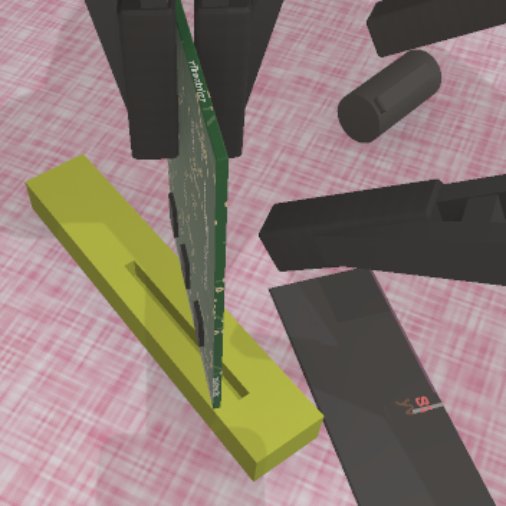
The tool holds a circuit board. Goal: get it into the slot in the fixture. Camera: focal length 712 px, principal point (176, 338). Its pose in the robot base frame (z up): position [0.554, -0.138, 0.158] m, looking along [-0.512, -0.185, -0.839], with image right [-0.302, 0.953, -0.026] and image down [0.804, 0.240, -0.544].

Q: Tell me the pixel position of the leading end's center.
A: (194, 312)
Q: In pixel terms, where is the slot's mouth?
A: (183, 325)
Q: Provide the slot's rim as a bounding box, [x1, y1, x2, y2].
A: [124, 260, 249, 400]
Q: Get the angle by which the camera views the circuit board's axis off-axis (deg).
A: 33
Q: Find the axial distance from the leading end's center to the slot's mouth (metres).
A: 0.019
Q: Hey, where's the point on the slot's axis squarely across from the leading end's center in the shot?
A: (181, 279)
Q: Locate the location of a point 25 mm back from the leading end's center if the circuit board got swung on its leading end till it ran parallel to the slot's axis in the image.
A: (193, 236)
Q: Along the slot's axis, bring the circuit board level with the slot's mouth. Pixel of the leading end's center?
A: (195, 356)
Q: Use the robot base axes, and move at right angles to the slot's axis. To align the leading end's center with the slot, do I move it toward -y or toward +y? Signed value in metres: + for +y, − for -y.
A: -0.005
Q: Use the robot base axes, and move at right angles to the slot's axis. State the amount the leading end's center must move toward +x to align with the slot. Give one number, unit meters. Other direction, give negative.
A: -0.008
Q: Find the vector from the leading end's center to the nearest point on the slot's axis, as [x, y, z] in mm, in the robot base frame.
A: [-7.7, -5.4, 0.0]
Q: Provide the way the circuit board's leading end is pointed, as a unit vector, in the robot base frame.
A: [-0.03, 0.00, -1.00]
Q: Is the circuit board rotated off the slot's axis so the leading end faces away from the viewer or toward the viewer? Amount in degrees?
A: 2° away
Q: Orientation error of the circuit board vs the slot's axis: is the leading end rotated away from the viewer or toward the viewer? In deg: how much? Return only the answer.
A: 2° away
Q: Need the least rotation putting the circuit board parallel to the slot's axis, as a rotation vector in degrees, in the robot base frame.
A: [0, -2, 0]
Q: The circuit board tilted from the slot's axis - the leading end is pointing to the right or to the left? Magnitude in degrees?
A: 1° right
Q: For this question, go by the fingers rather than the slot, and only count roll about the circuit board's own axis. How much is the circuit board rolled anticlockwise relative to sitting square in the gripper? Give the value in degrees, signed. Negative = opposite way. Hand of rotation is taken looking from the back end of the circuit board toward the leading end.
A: 10
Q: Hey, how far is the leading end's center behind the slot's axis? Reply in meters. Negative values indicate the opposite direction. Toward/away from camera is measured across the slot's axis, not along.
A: -0.009
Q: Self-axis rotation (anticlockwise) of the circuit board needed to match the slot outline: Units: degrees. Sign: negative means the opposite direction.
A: 25
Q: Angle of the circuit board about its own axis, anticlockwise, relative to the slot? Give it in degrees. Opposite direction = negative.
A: -25
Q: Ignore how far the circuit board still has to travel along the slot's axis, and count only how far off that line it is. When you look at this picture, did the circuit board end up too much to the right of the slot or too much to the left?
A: right
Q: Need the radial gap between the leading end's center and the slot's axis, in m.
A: 0.009
